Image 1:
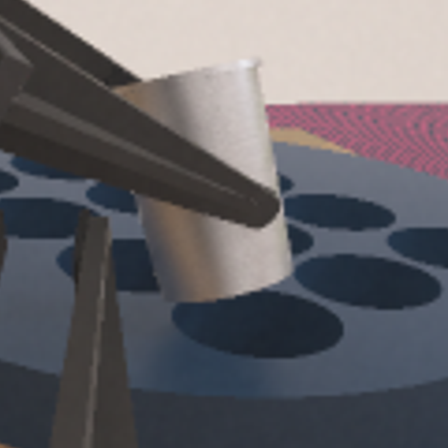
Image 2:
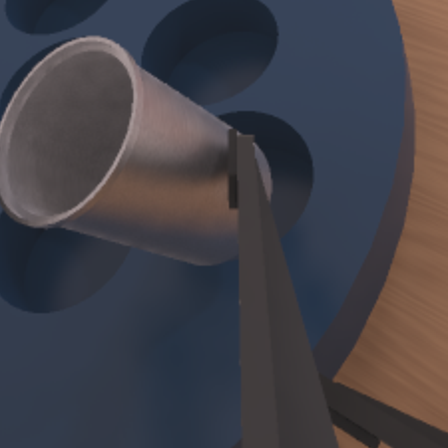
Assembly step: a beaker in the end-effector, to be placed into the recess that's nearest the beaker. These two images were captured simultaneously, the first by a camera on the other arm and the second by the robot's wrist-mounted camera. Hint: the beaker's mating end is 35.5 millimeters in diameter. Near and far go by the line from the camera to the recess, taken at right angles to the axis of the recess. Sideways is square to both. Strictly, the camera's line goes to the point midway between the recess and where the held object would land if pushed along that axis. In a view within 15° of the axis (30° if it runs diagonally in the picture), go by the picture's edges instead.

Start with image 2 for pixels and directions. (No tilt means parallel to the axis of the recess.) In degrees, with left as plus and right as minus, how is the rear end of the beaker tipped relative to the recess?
+20.0°

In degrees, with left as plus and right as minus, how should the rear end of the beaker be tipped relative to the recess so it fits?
-20.0°

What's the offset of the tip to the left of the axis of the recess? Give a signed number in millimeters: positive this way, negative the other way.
+6.2

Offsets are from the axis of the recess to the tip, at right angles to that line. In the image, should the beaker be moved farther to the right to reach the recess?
Yes

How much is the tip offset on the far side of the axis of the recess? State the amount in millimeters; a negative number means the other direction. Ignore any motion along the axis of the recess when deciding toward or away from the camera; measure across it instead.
-9.9

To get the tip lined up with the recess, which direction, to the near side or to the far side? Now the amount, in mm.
9.9 mm to the far side
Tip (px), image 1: (227, 283)
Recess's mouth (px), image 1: (258, 320)
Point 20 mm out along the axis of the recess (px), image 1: (265, 252)
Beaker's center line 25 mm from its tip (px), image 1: (207, 191)
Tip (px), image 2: (215, 197)
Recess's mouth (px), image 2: (231, 181)
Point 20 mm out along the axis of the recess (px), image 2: (210, 145)
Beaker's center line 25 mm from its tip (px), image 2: (154, 169)
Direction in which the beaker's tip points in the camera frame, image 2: [0.57, 0.43, 0.70]
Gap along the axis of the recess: 12.9 mm
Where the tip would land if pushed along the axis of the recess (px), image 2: (229, 218)
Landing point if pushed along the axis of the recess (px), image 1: (222, 327)

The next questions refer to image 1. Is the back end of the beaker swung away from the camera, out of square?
Yes
